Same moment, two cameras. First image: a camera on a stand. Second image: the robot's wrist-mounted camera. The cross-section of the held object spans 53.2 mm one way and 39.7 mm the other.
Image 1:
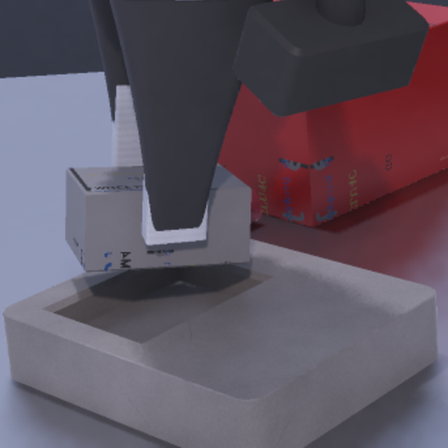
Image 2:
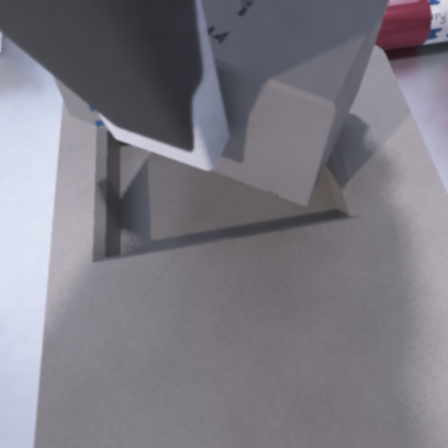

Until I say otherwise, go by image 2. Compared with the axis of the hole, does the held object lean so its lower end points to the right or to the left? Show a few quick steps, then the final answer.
Lower end at [226, 104]
20 mm back along its center line: [226, 16]
If it were straight, that would be at [209, 18]
The difference has a component of 17.0 px to the right
At about 5.38 px/mm, that's 17.0 / 5.38 = 3.2 mm
Its rear end leans asin(3.2 / 20) = 9° that way, so its lower end points to the left
Answer: left
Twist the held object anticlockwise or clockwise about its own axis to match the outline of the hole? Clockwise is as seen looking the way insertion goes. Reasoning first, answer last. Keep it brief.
Across its lower end, its midline runs from [125, 66] to [332, 143]
Matched to the hole, that would run from [107, 107] to [333, 101]
So it's rolled about 31° clockwise
Answer: anticlockwise
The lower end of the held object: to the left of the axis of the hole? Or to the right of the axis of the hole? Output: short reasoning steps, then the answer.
Lower end at [226, 104], hole at [217, 158]
Gap along the axis ≈ 11.2 mm
Pushed straight in, it lands at [233, 138]
Its miss has a component of 19.8 px to the right
Scale that way ≈ 3.98 px/mm
Offset = 19.8 / 3.98 = 5.0 mm
Answer: right
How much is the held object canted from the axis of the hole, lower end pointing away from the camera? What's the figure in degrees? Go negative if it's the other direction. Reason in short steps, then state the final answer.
Lower end at [226, 104]
20 mm back along its center line: [226, 16]
If it were straight, that would be at [209, 18]
The difference has a component of 0.3 px further from the camera
At about 3.38 px/mm, that's 0.3 / 3.38 = 0.1 mm
Its rear end leans asin(0.1 / 20) = 0° that way
Answer: 0
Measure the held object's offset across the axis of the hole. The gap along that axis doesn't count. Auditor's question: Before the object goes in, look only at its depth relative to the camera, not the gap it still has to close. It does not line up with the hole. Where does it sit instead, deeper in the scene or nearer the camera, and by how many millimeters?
Deeper in the scene, 5.4 mm
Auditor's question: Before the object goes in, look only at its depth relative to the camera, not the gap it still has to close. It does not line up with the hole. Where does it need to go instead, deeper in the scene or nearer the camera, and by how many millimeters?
Nearer the camera, 5.4 mm
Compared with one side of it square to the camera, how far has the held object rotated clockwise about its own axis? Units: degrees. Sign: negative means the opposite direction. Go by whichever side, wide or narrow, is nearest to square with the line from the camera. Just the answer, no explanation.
25
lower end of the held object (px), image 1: [155, 252]
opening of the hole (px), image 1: [160, 292]
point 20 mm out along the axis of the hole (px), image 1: [154, 235]
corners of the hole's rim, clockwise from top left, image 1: [50, 308], [175, 251], [266, 277], [141, 339]
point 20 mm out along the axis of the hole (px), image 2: [200, 93]
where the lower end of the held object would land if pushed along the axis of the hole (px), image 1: [158, 283]
